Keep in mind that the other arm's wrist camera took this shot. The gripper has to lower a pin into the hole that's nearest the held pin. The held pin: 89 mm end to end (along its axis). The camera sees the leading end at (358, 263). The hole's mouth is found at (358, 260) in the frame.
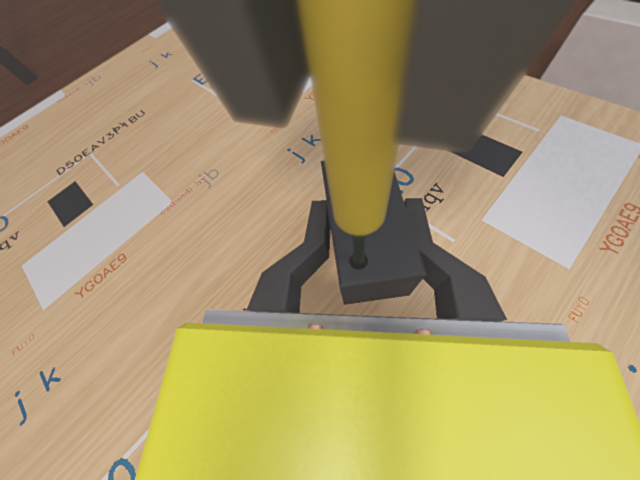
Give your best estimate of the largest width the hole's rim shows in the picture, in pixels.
19 px

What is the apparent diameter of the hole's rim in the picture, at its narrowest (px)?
17 px

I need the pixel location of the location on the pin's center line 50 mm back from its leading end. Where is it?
(359, 163)

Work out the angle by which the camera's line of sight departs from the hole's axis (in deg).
20°

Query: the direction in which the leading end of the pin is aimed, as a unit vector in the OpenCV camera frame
[0.13, 0.42, 0.90]

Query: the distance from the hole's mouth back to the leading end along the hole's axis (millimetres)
0.2 mm

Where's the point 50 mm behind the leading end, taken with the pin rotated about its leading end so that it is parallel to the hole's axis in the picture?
(359, 162)

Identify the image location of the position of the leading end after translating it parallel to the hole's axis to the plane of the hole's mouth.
(358, 263)

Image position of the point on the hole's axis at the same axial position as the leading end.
(358, 260)
